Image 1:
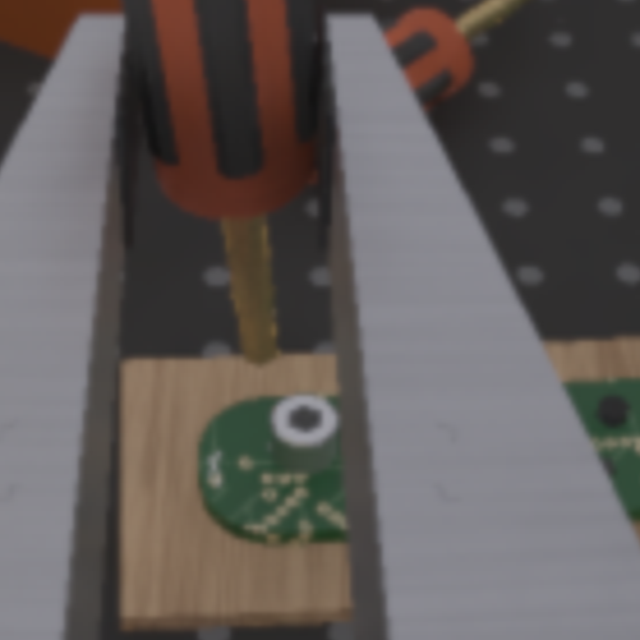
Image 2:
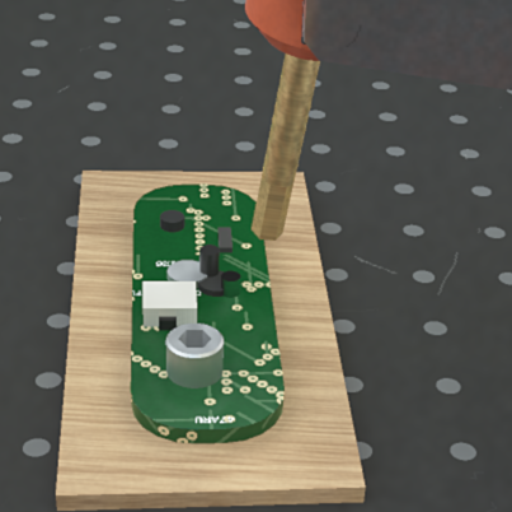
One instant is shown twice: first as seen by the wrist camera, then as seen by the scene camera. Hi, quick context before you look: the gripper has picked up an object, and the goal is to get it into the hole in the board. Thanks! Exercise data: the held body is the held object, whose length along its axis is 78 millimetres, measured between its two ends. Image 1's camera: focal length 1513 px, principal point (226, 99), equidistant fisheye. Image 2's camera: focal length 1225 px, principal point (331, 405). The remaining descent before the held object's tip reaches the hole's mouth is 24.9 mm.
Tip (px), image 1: (261, 353)
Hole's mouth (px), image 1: (304, 418)
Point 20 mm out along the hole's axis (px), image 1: (310, 319)
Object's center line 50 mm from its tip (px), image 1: (222, 57)
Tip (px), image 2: (266, 232)
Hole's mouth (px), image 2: (194, 338)
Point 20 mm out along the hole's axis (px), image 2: (195, 235)
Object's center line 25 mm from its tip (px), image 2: (296, 86)
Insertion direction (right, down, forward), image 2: [-0.07, 0.77, 0.63]
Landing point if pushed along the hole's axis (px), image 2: (260, 364)
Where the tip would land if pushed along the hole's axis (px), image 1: (258, 478)
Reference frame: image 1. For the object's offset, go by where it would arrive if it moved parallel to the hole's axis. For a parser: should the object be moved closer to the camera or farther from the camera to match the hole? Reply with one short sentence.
It should be moved farther from the camera.
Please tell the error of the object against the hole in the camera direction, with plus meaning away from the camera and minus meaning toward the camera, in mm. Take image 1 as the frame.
-11 mm
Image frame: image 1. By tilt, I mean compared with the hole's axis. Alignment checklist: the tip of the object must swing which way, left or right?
left
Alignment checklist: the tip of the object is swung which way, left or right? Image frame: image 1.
right
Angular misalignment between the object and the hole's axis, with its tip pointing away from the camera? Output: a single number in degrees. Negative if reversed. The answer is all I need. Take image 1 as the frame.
7.4
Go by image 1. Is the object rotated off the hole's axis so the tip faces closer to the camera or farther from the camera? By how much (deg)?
Farther, 7.4 degrees
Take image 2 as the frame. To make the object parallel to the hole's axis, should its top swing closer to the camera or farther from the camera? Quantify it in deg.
Farther, 5.3 degrees
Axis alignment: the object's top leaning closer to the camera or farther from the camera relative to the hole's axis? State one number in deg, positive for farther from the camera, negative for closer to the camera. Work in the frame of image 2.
-5.3
